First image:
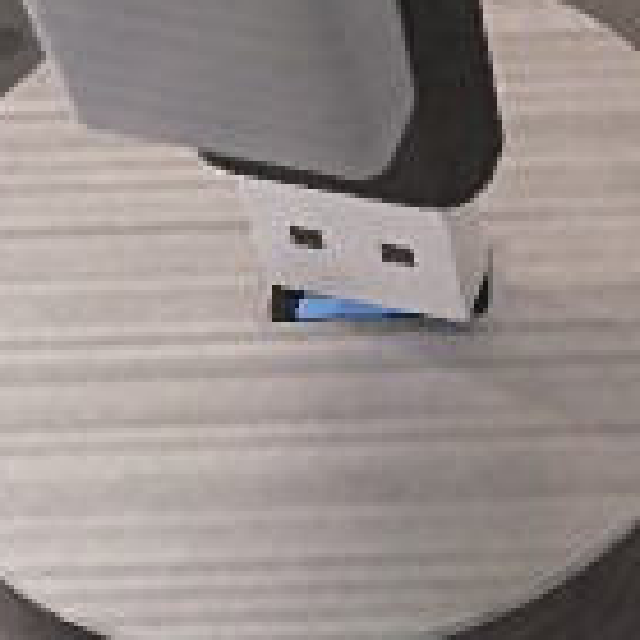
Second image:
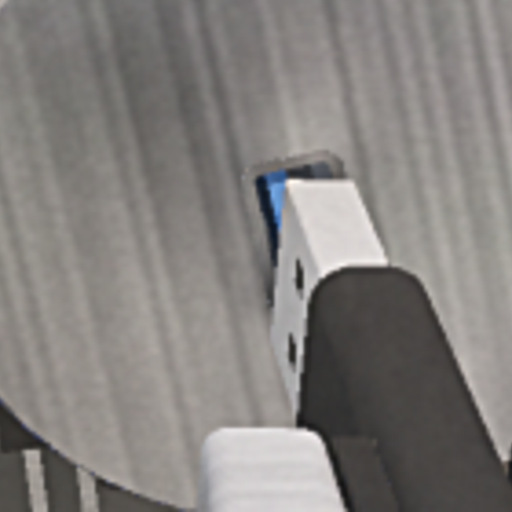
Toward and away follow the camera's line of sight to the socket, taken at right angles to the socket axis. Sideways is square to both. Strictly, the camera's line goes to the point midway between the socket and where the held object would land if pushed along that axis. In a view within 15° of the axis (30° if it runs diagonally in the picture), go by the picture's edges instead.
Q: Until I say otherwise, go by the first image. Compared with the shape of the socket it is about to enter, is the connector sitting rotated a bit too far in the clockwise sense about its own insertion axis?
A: Yes
